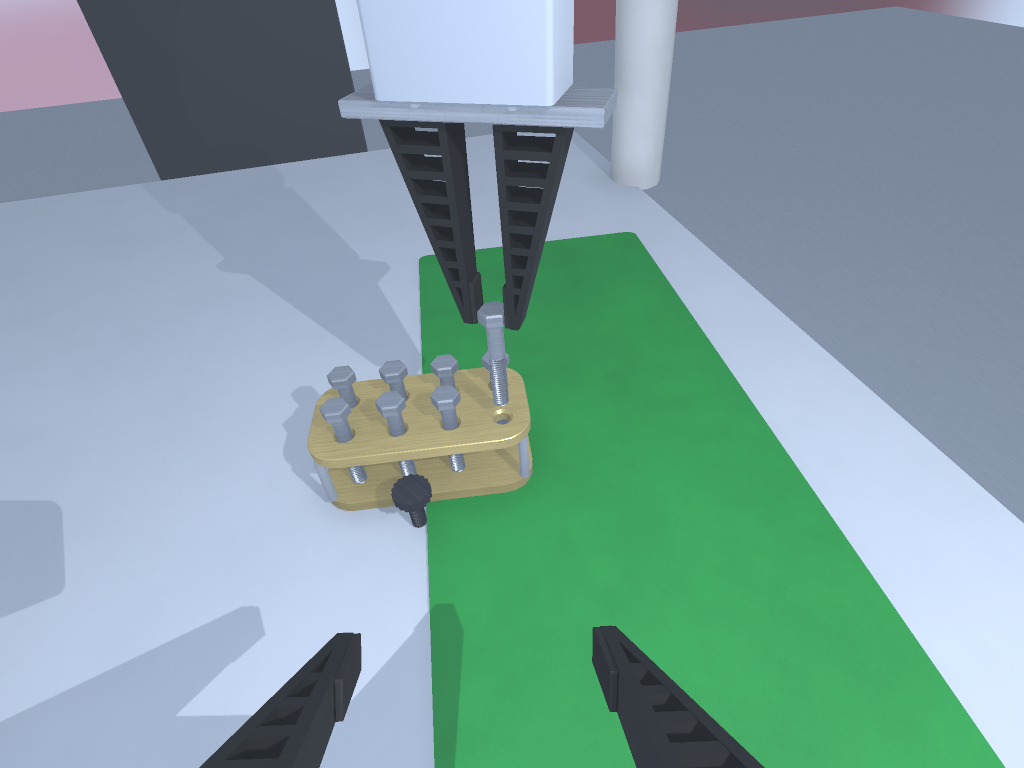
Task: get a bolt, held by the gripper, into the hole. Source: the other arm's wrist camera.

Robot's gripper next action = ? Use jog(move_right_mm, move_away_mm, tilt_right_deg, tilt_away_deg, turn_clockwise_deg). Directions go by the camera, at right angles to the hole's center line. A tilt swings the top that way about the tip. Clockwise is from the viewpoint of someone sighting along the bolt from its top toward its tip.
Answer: jog(-0.1, 0.0, 0, 0, 0)
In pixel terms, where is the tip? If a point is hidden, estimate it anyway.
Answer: [501, 401]
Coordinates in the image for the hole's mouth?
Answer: [502, 416]
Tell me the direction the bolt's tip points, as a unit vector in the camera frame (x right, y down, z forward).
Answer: [0.05, 0.76, 0.65]
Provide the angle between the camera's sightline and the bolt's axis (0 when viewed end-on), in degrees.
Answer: 48 degrees
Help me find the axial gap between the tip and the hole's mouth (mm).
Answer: 10.6 mm
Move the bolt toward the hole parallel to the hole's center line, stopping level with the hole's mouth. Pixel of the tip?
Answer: [502, 416]
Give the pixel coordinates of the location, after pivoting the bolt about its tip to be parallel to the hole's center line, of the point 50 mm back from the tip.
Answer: [493, 318]
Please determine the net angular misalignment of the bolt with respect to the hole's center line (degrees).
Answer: 0 degrees
